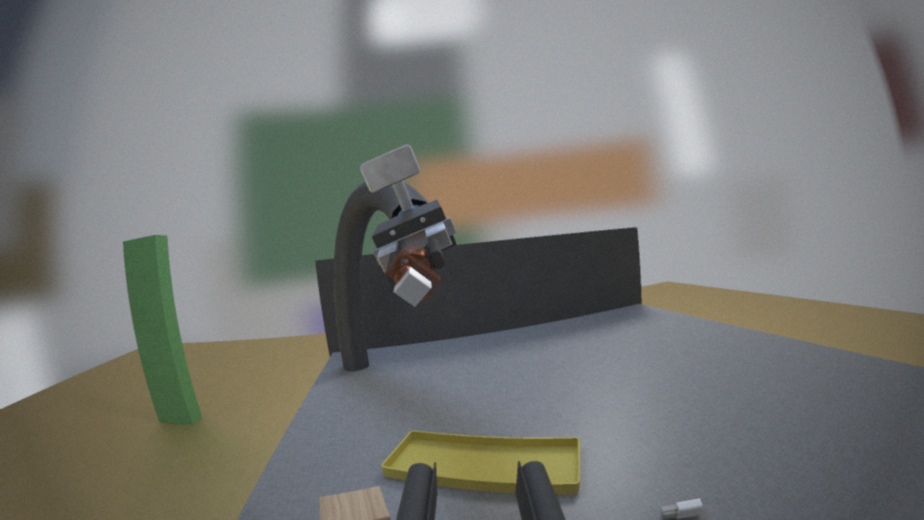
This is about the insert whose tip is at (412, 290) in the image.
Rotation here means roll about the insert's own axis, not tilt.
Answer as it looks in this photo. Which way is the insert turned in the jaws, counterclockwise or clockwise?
counterclockwise

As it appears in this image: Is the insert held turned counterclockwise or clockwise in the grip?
counterclockwise

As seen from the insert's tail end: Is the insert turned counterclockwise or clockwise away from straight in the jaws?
clockwise

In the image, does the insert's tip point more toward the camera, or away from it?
toward
